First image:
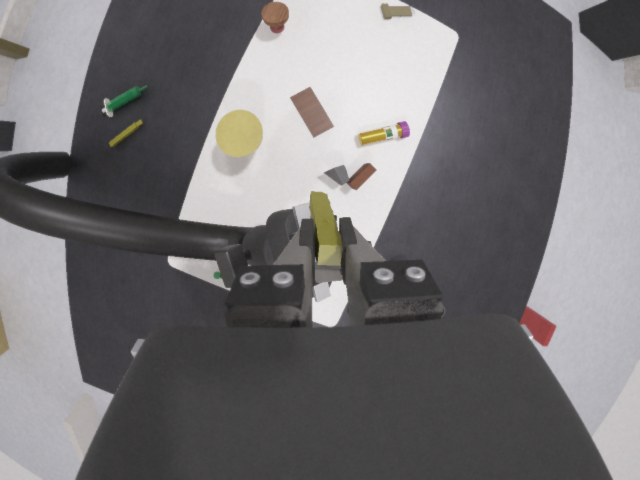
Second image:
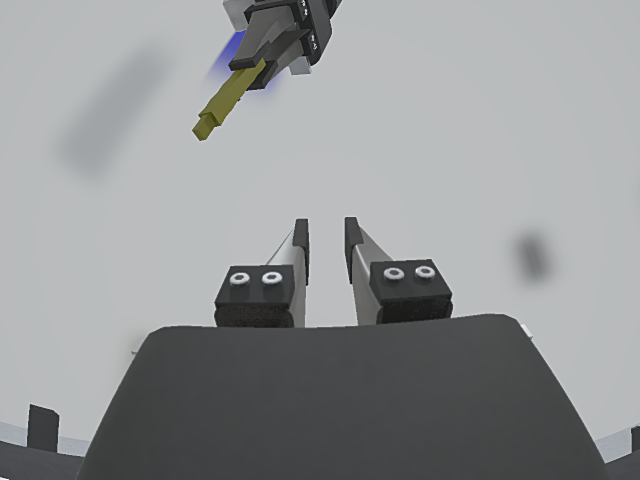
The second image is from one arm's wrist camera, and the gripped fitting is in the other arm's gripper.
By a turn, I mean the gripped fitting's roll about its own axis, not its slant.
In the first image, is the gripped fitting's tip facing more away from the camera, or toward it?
away
